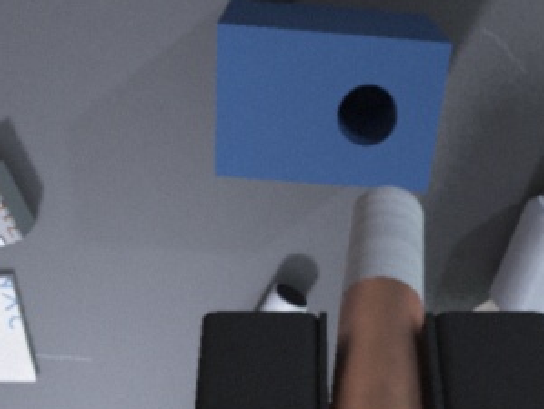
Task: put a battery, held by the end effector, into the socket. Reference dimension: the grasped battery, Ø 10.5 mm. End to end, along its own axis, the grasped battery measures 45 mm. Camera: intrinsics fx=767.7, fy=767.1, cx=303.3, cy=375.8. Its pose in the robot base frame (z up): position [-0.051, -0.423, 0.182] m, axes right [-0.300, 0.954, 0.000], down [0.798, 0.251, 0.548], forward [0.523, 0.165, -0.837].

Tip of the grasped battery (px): [386, 215]
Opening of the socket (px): [367, 115]
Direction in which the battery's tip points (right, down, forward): [0.11, -0.73, 0.68]
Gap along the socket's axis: 41.6 mm
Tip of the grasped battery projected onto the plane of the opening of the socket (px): [367, 134]
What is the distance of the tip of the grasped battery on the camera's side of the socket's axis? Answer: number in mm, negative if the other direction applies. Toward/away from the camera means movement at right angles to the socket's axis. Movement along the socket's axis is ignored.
-3.4
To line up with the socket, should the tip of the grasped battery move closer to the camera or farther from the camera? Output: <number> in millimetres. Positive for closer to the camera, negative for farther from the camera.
3.4
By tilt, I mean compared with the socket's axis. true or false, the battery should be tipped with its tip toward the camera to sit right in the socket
false
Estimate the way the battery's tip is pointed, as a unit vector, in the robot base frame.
[-0.26, 0.03, -0.97]
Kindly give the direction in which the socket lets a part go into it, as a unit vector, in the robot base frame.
[0.00, 0.00, -1.00]
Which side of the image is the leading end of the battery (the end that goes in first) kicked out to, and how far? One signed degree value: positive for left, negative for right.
-10°
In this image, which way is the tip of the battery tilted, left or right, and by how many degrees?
Right, 10 degrees
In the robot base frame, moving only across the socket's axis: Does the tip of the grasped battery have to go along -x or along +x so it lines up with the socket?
-x
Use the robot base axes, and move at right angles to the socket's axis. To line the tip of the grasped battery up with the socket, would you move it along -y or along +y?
-y
